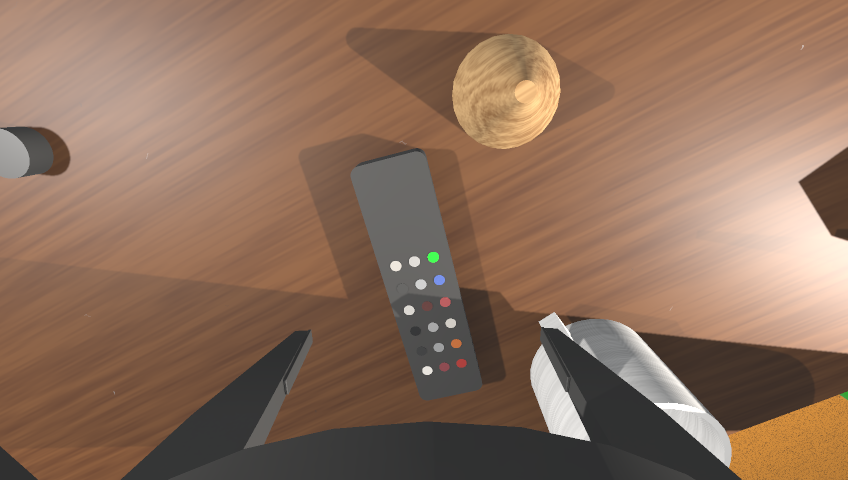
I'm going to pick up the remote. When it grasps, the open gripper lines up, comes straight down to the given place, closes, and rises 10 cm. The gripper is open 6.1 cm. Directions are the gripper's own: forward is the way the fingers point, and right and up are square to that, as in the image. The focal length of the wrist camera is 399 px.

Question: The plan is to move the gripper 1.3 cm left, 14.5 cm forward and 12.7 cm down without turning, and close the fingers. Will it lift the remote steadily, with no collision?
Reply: No.
